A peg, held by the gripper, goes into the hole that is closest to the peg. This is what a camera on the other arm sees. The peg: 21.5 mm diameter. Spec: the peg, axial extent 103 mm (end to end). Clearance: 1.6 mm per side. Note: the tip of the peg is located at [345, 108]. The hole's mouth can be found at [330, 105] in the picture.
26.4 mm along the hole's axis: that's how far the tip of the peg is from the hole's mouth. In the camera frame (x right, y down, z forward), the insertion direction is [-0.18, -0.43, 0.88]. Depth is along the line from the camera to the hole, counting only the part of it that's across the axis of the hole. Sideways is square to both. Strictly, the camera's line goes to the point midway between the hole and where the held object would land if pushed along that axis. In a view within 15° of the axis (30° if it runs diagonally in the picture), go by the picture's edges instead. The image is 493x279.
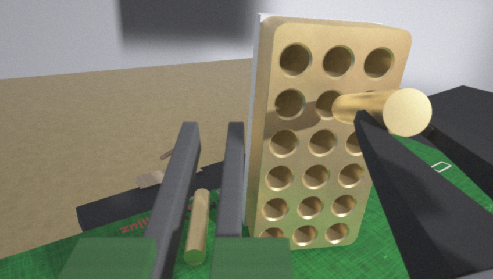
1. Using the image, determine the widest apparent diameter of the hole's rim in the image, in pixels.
30
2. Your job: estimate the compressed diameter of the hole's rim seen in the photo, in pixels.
25
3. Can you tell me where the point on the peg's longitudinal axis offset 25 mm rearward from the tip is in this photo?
[355, 109]
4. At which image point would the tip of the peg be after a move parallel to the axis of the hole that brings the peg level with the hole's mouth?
[331, 97]
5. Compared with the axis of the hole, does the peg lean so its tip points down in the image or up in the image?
Down
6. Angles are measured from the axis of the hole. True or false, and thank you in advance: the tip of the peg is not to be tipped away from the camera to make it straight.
True
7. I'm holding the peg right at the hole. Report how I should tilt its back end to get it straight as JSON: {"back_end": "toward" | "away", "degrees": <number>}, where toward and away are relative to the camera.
{"back_end": "away", "degrees": 21.7}
